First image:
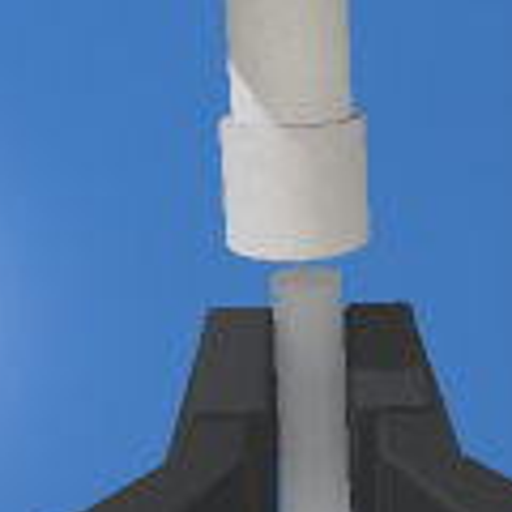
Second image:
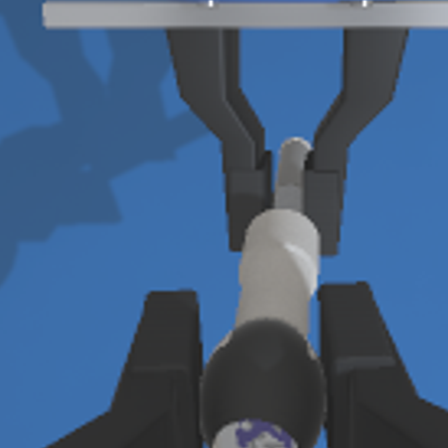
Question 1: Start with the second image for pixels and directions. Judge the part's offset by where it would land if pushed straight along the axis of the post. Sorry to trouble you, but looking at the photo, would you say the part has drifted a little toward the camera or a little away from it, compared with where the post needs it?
toward
